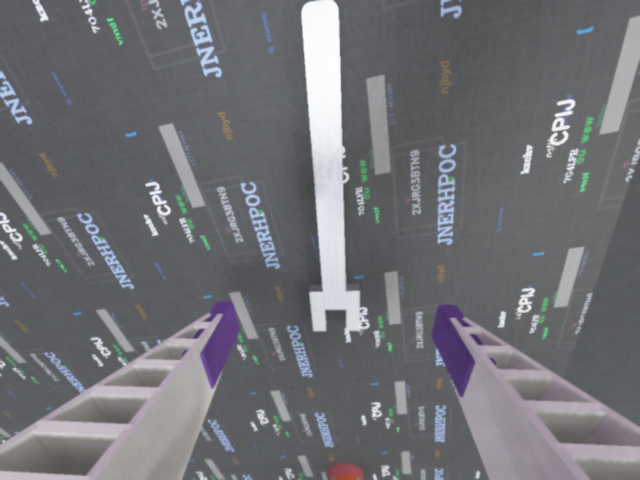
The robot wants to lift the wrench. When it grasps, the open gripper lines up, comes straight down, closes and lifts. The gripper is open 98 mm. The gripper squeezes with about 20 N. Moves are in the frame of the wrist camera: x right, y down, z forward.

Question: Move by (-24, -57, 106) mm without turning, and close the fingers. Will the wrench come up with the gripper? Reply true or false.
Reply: true
